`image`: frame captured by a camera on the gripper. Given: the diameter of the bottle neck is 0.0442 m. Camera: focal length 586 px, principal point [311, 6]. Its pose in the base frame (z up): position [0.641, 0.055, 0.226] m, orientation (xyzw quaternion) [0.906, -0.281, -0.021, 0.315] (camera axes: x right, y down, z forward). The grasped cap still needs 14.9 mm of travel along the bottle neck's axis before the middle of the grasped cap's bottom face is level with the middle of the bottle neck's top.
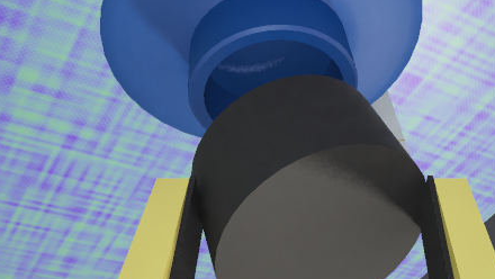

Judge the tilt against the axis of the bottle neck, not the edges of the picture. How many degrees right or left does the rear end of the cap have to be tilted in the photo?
13.0° left.
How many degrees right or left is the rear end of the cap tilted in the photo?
13.0° right.
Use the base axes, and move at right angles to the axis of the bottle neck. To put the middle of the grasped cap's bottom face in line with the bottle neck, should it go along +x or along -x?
+x
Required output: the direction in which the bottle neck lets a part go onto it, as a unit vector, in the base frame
[0.00, 0.00, -1.00]
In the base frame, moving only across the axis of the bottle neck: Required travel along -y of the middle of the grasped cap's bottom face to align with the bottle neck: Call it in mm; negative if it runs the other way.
-7.1
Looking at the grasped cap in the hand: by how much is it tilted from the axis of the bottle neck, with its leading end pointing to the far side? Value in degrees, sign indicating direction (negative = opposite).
7.9
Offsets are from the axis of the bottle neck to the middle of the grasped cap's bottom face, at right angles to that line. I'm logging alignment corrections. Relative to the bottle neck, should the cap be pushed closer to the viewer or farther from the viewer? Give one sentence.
It should be pushed closer to the viewer.
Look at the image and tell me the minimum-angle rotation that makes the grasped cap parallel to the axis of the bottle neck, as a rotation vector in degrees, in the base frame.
[1, -15, 0]
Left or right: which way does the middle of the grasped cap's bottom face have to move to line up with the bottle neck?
Left
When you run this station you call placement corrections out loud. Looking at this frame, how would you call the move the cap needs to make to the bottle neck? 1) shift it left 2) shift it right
1
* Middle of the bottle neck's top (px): [274, 94]
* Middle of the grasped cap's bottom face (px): [288, 157]
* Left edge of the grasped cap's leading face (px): [192, 188]
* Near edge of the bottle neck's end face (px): [266, 30]
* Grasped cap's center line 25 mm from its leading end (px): [326, 233]
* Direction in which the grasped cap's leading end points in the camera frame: [-0.35, -0.43, 0.83]
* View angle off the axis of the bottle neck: 44.5 degrees
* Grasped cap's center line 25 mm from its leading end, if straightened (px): [301, 250]
